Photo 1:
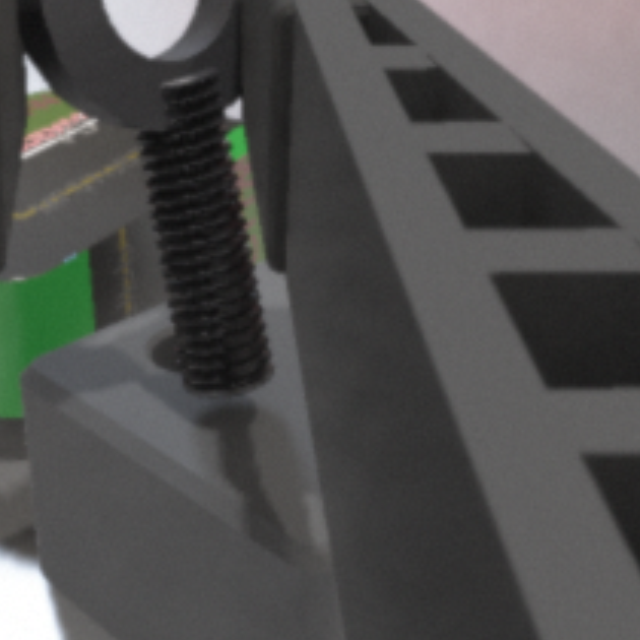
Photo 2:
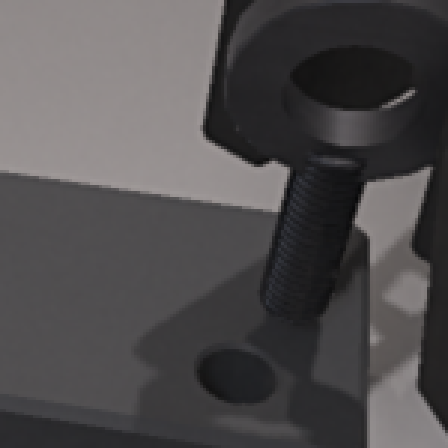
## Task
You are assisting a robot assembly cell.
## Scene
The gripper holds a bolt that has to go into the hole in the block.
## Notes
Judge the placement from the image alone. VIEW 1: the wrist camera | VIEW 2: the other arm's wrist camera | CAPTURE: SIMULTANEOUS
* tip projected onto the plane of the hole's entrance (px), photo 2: [288, 316]
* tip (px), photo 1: [229, 380]

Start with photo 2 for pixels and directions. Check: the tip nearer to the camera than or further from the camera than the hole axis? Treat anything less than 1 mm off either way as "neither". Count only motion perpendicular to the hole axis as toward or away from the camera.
further

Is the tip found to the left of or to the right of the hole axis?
right

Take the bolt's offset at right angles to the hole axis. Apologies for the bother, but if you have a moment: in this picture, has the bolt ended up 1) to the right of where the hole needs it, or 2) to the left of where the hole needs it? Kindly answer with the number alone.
1
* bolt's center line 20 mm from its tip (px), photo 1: [185, 150]
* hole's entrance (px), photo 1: [196, 346]
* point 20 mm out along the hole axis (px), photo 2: [269, 232]
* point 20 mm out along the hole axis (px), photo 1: [183, 143]

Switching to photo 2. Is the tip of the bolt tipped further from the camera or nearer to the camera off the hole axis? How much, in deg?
further, 11°

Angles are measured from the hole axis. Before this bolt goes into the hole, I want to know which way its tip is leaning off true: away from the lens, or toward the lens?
Away from the lens
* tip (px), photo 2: [293, 297]
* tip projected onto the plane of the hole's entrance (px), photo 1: [230, 411]
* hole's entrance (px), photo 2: [238, 373]
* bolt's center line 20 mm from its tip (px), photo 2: [327, 179]

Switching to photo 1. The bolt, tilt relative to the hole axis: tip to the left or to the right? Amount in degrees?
right, 7°

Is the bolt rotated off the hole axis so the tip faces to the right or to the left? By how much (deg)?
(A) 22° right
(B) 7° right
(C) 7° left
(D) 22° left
B
